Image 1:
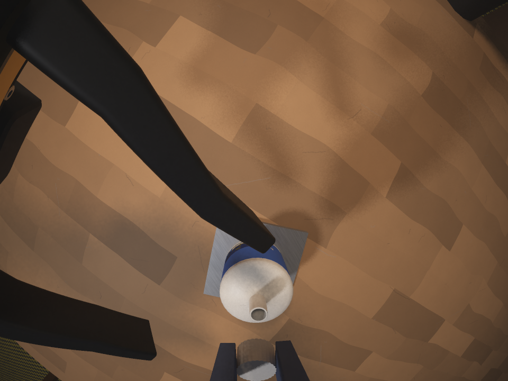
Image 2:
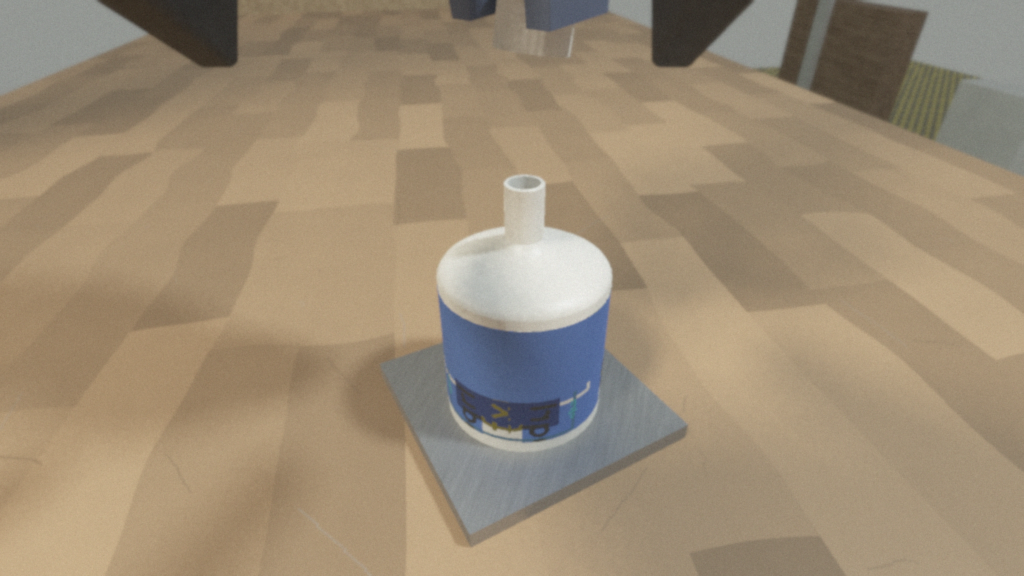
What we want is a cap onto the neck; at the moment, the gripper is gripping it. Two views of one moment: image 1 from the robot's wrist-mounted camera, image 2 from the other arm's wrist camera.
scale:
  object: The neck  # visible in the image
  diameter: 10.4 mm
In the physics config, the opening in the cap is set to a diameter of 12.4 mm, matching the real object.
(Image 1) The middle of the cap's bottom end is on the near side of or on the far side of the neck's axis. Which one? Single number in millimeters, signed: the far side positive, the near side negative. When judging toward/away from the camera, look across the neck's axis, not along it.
-1
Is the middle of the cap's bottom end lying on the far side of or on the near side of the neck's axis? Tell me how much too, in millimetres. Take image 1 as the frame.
1 mm to the near side
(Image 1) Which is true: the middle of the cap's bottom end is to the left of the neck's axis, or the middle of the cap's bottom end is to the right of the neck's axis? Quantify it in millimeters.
3 mm left
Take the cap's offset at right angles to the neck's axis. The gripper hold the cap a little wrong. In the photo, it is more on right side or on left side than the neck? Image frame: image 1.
Left side
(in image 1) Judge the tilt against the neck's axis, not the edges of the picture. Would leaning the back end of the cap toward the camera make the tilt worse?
No
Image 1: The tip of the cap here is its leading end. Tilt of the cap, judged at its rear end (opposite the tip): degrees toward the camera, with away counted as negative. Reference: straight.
-8.9°
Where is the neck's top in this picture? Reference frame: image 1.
(258, 314)
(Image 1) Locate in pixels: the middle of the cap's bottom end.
(255, 349)
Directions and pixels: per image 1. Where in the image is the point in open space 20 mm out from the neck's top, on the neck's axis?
(260, 336)
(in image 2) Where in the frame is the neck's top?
(524, 182)
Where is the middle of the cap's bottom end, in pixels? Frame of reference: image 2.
(531, 51)
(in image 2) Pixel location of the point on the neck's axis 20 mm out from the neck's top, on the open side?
(524, 101)
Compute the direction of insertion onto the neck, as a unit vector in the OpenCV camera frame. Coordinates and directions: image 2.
[0.01, 0.83, 0.55]
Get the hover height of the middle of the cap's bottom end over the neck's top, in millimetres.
31
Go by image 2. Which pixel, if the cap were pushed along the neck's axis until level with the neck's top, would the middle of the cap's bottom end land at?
(529, 186)
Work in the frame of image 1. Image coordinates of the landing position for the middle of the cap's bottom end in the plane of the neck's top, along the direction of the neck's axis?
(253, 313)
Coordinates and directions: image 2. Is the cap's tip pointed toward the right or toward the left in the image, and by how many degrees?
Toward the left, 7.2°
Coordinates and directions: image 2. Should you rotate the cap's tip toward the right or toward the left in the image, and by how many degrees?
Toward the right, 7.2°
